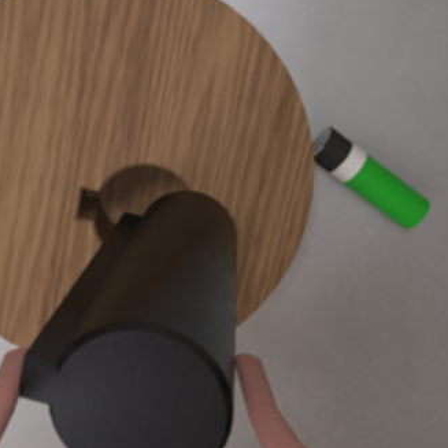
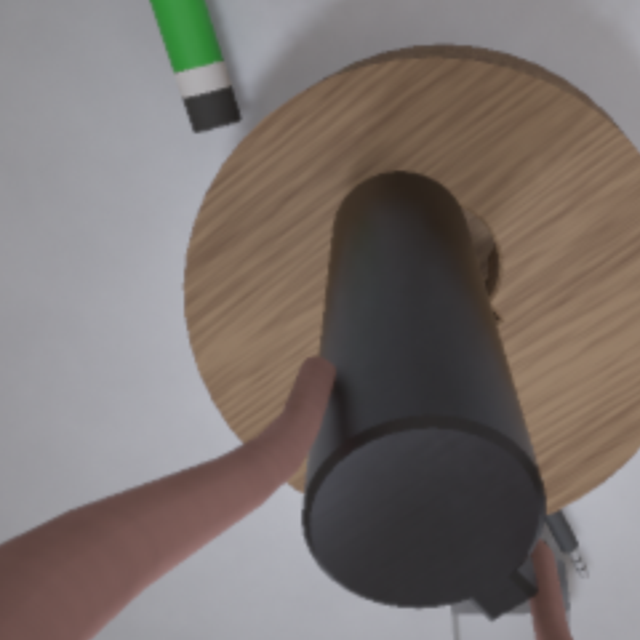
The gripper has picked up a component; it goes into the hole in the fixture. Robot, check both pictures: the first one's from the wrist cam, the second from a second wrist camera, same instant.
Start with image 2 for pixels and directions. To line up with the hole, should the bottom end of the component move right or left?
Right
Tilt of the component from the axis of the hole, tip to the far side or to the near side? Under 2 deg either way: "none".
Near side
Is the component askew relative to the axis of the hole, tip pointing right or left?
Left
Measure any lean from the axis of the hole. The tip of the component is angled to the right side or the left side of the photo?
It is angled to the left side.
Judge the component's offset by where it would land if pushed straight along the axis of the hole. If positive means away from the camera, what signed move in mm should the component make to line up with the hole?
+9.9 mm
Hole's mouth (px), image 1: [144, 216]
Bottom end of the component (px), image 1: [186, 238]
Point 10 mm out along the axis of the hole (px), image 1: [145, 223]
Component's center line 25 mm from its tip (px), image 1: [179, 264]
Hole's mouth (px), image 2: [432, 266]
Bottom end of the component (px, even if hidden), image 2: [400, 234]
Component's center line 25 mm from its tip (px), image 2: [404, 278]
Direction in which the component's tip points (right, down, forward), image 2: [-0.09, -0.43, 0.90]
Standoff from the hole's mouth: 12.4 mm
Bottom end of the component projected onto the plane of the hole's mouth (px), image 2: [405, 220]
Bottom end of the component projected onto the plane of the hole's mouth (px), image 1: [184, 228]
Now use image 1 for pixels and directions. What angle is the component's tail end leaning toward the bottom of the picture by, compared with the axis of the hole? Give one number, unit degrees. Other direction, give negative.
1
